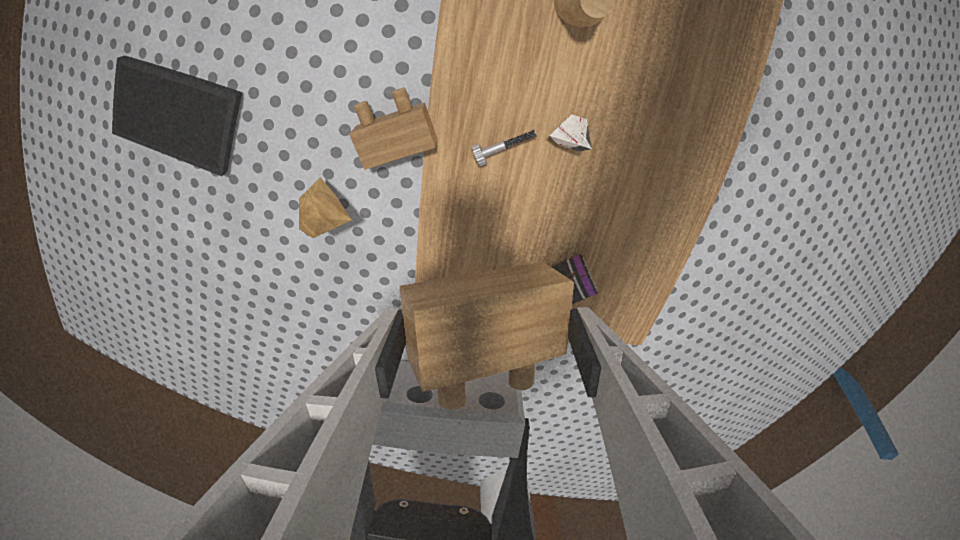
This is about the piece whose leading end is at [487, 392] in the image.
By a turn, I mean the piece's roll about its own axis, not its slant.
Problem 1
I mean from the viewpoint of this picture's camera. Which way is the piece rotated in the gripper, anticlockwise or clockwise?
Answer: anticlockwise

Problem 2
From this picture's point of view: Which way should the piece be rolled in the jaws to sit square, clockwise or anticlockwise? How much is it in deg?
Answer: clockwise, 23°
